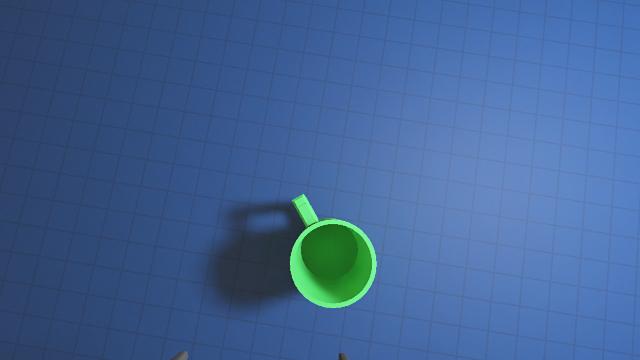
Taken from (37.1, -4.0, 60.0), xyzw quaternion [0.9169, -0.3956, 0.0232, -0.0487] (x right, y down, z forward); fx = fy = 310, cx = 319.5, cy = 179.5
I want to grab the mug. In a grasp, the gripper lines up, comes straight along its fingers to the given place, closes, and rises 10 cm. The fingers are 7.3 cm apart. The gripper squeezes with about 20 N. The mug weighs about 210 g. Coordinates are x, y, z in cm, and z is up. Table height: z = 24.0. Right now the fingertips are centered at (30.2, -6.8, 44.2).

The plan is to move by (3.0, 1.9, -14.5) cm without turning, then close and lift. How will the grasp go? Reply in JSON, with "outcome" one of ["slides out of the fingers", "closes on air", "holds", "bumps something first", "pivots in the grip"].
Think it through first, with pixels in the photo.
Open fingertips: (259, 248) and (335, 249)
Their height above the table: 5.7 cm
Way in: clear.
The fingers overlap it by 4.4 cm from their tips.
Width at the pads: 0.4 cm
Once gripped, the pads press on it about 5° from head-on.
Weight: about 210 g
Center of mass: (327, 248)
The pads can hold that.
Answer: {"outcome": "holds"}
